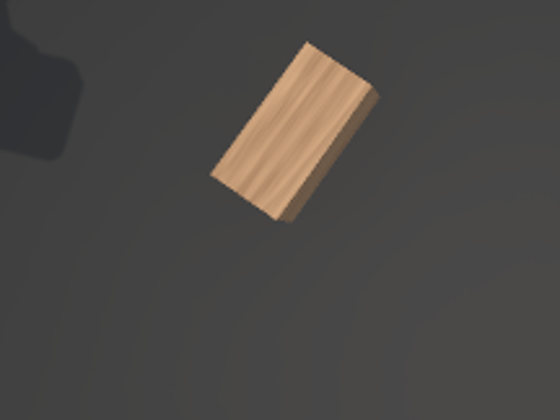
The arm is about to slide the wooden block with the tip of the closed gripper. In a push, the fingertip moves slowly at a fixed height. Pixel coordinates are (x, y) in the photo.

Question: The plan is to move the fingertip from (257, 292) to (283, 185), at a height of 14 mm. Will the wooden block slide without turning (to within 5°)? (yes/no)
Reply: yes
